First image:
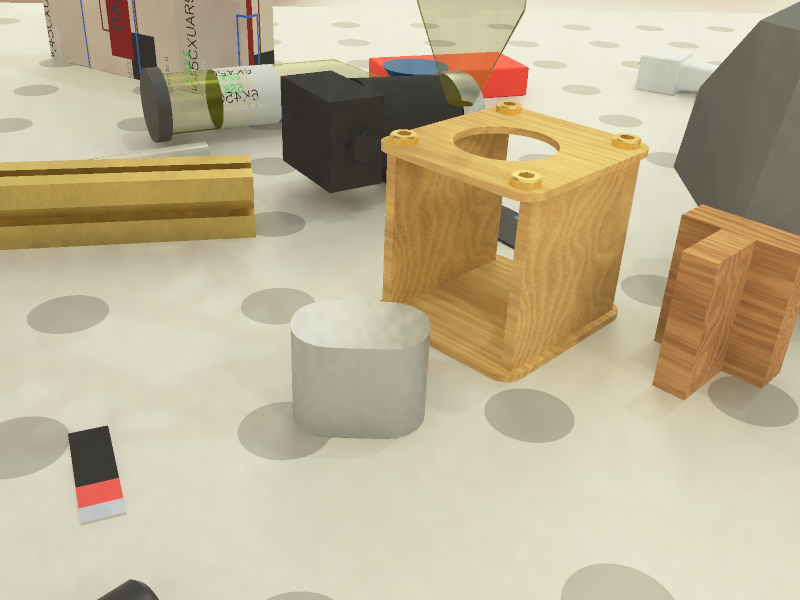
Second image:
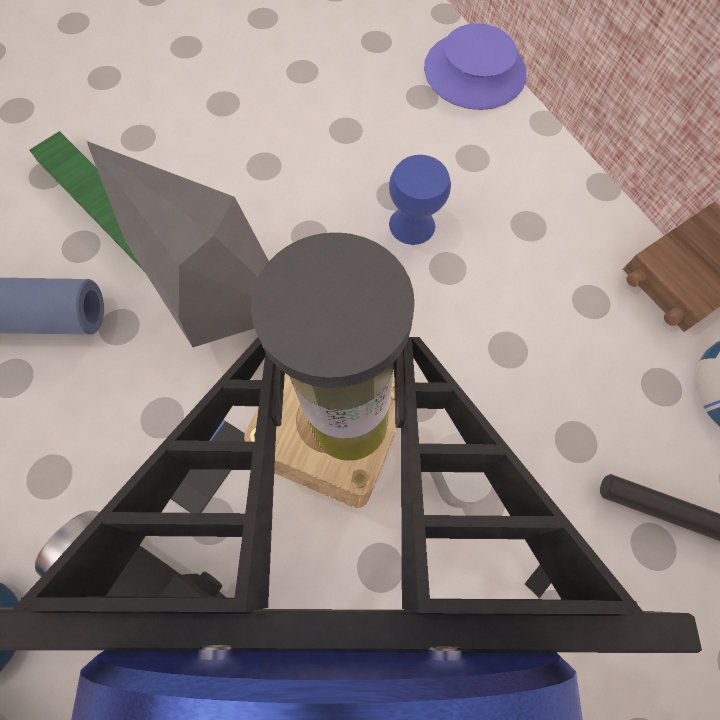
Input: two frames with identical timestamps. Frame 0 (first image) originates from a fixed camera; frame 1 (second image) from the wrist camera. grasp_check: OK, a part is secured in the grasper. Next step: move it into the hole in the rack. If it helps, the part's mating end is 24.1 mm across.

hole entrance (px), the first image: (506, 142)
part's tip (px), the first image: (460, 103)
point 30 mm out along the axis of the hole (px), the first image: (519, 14)
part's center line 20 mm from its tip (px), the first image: (470, 13)
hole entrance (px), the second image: (330, 419)
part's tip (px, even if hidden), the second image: (351, 439)
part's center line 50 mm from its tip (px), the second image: (345, 394)
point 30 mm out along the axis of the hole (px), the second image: (327, 396)
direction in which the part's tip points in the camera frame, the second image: [0.02, 0.38, 0.93]
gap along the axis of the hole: 10 mm
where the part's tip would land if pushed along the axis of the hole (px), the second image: (351, 445)
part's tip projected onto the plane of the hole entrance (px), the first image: (457, 146)

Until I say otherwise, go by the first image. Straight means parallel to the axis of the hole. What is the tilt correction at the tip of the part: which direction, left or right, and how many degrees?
Right, 1.6°

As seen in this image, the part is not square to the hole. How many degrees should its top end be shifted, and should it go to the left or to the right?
1.6 degrees, to the left

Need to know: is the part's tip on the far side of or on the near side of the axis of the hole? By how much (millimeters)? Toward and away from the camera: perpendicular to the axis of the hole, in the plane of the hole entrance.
near side, 5 mm

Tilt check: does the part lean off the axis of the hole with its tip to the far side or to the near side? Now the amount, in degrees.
near side, 2.2 degrees

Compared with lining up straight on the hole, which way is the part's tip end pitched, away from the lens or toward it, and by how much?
Toward the lens, 2.2°

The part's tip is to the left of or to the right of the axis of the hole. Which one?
left

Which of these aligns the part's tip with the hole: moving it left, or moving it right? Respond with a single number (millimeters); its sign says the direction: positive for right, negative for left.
12

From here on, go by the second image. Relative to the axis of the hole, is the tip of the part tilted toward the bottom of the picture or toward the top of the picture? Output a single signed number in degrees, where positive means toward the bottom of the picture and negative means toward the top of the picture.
1.0
